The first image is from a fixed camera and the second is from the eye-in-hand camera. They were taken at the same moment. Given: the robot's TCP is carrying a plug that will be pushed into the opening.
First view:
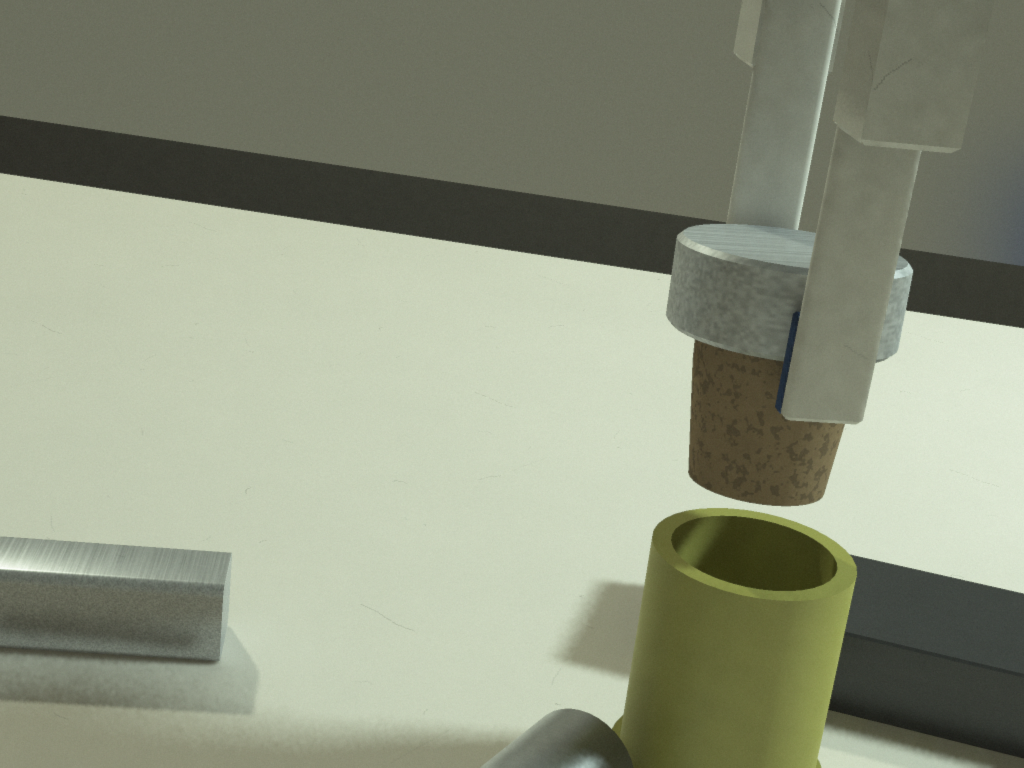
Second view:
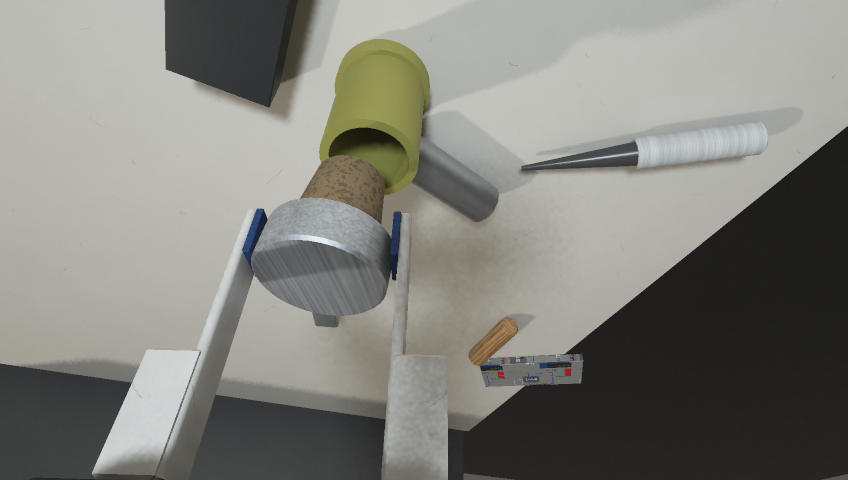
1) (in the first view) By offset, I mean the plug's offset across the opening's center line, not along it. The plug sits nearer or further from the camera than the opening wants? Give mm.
Further, 5 mm.
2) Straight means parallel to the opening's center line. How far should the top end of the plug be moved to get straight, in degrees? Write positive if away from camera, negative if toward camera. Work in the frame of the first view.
-4°
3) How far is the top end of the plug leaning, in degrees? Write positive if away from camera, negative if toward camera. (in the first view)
+4°
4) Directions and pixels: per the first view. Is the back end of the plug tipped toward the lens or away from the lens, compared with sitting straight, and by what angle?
Away from the lens, 4°
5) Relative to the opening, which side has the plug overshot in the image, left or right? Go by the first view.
Left
